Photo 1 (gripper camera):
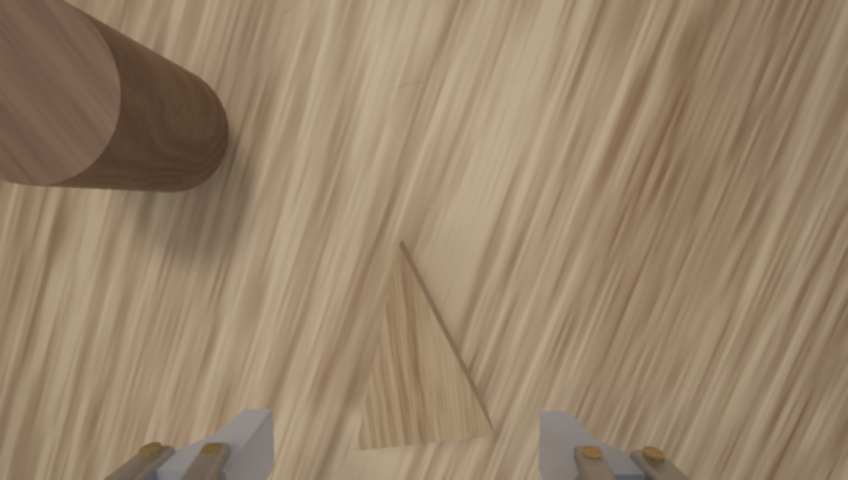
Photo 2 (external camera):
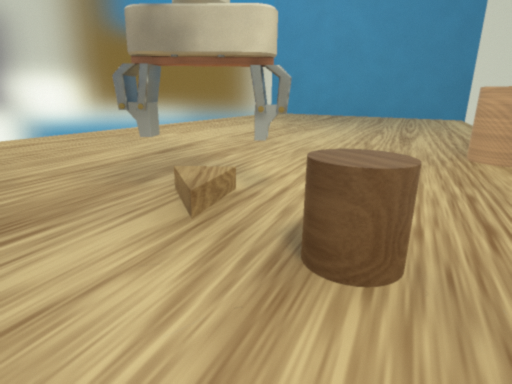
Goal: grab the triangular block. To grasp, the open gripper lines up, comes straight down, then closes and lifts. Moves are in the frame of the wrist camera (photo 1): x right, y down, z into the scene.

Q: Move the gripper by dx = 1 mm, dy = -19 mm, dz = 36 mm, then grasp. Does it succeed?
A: Yes.
